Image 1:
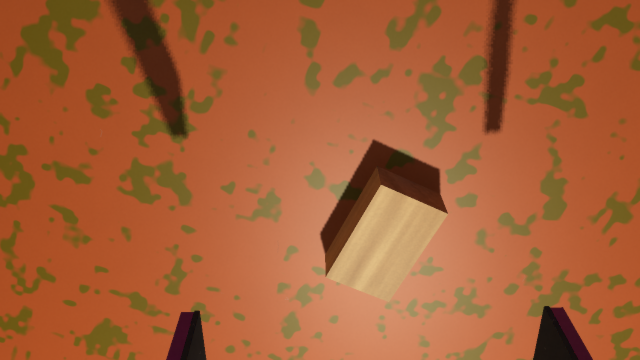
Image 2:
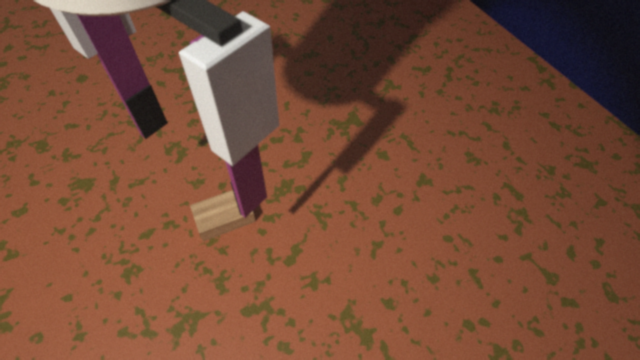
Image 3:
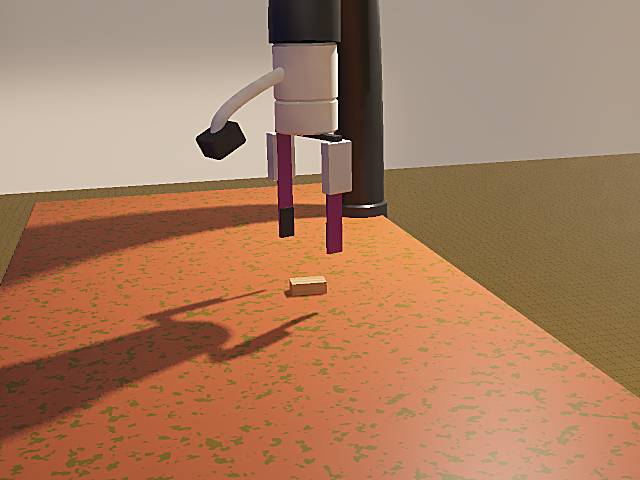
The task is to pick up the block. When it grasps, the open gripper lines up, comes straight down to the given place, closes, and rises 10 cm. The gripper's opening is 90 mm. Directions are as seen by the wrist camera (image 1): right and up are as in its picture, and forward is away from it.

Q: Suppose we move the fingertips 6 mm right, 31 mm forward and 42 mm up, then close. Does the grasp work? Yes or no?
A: No
